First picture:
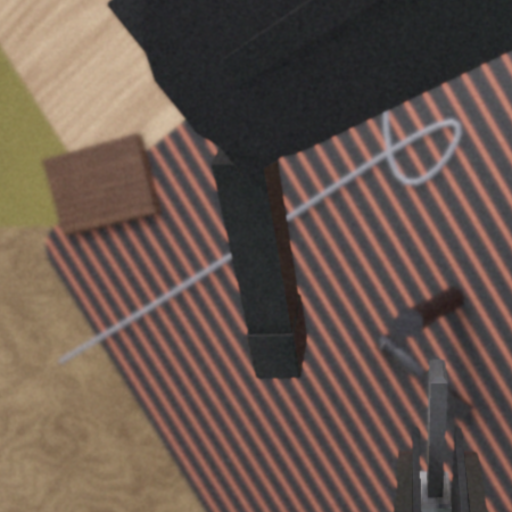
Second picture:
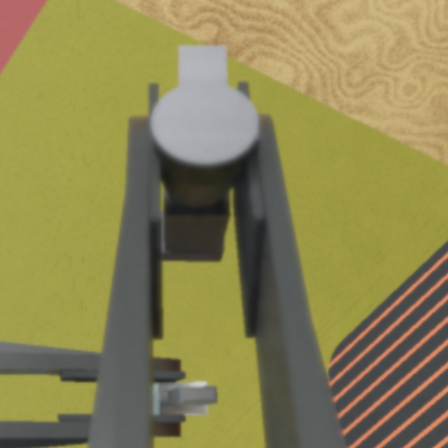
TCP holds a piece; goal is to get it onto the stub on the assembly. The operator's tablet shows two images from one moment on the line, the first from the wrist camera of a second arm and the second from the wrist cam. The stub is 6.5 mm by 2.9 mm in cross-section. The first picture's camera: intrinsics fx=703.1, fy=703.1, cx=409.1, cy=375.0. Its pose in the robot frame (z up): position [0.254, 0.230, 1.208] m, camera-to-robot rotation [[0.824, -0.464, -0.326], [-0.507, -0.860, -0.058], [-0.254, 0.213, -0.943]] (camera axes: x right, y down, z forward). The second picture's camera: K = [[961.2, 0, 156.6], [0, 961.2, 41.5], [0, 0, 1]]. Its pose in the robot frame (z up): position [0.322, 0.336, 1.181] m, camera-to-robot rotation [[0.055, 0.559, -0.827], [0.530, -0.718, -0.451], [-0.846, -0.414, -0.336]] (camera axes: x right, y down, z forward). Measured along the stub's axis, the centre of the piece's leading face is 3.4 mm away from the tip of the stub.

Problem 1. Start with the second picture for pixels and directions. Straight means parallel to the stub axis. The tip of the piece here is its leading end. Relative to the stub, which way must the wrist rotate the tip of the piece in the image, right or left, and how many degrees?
Left, 4 degrees

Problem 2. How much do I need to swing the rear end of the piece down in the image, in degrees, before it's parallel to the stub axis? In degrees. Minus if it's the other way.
1

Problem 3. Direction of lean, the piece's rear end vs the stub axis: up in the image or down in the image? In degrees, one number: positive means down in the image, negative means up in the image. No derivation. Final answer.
-1

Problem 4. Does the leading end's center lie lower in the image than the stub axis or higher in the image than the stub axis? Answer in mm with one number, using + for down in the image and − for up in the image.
-25.8

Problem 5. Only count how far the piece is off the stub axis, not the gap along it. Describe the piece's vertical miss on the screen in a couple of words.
Too far up

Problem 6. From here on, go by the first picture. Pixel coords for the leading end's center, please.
(282, 357)

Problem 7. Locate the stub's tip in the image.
(438, 368)

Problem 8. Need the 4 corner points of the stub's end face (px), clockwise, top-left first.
(433, 359), (441, 359), (443, 377), (434, 377)

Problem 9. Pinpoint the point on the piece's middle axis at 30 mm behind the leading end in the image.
(251, 190)

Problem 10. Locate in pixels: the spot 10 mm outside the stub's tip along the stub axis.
(439, 318)

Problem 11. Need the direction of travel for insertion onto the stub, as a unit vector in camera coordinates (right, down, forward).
[0.00, 0.79, 0.61]

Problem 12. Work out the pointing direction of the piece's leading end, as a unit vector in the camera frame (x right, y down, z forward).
[0.02, 0.74, 0.67]

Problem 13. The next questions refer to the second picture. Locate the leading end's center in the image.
(191, 241)

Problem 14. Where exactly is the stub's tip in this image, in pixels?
(199, 394)

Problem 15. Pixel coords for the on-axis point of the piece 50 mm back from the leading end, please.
(199, 167)

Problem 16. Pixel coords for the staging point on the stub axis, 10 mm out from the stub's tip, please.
(205, 393)

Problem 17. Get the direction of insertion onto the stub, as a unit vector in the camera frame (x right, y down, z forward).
[-0.07, 0.37, 0.93]

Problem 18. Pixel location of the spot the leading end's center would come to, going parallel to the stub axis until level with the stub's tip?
(189, 244)

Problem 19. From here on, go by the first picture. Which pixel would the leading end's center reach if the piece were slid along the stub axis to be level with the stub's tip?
(284, 373)
